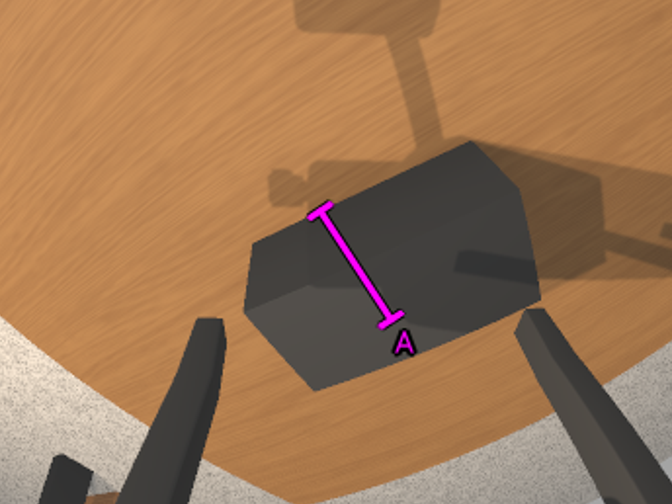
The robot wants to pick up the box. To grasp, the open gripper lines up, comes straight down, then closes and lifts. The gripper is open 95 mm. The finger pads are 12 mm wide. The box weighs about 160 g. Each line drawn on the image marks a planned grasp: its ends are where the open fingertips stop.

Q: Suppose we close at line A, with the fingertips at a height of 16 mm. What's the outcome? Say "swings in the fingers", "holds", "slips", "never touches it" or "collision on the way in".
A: holds
